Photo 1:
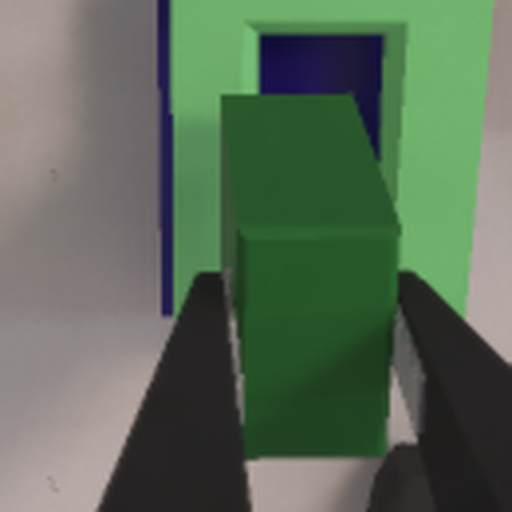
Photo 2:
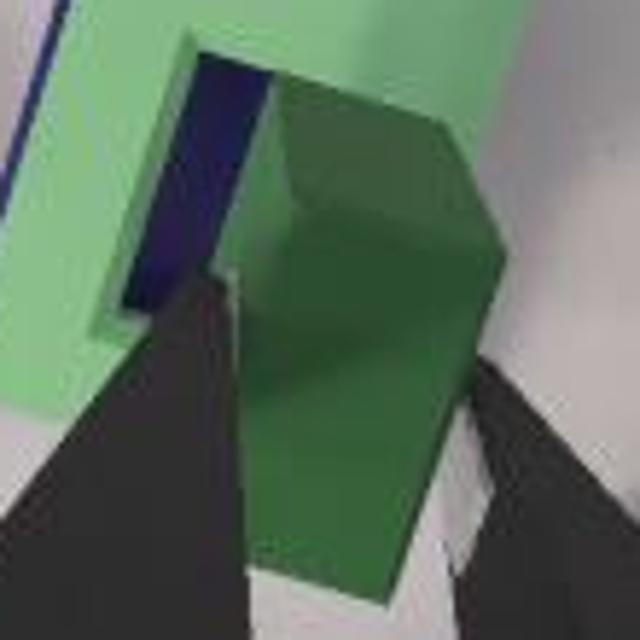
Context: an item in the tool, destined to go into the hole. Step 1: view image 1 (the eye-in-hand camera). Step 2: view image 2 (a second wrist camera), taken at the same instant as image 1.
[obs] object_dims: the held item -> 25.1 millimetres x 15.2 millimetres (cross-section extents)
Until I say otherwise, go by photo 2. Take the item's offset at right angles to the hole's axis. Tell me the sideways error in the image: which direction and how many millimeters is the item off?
Right, 6 mm

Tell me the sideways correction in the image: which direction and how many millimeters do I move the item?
Left, 6 mm
